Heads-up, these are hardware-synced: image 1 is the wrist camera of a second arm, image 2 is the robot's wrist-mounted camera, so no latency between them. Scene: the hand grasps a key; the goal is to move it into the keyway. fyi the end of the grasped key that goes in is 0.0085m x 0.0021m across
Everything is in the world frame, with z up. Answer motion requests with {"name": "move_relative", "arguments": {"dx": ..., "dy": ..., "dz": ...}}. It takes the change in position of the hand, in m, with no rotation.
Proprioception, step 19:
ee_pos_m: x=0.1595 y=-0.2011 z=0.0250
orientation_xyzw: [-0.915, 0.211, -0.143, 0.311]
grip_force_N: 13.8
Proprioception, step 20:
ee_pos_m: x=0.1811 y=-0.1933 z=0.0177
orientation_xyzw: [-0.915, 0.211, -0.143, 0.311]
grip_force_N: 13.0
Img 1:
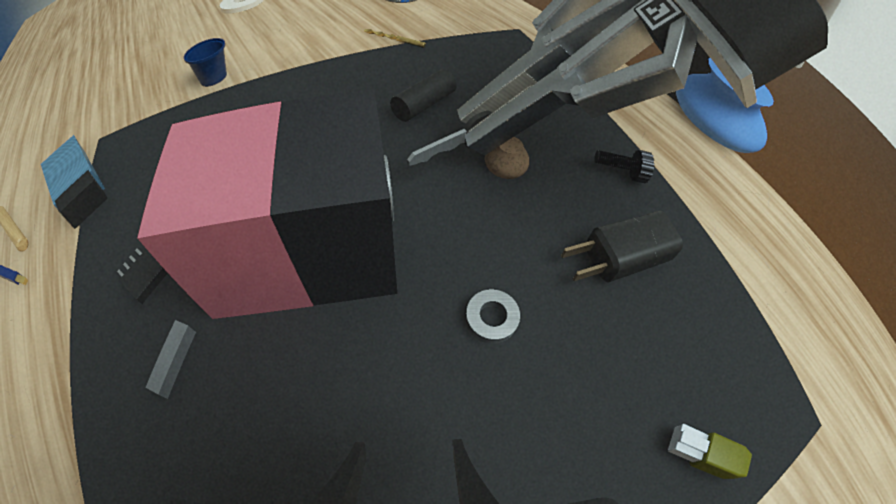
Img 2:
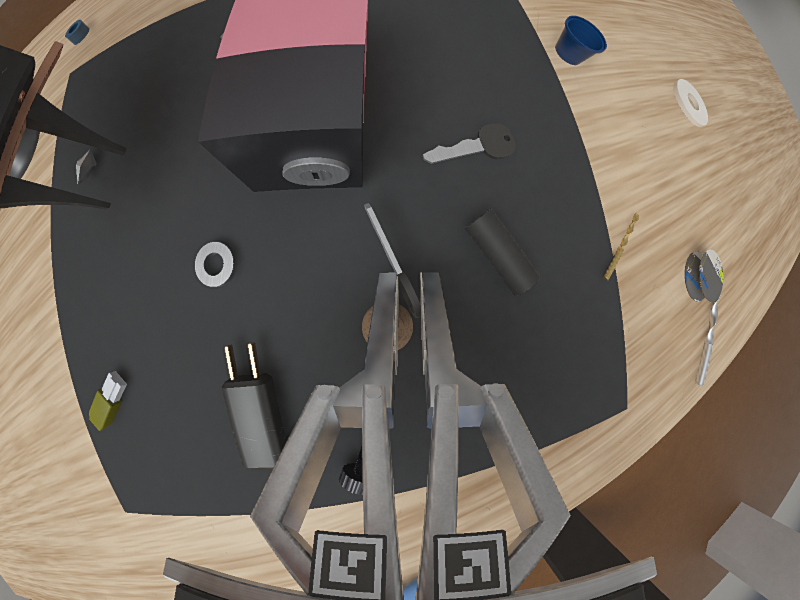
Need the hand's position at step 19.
x=0.1595 y=-0.2011 z=0.0250
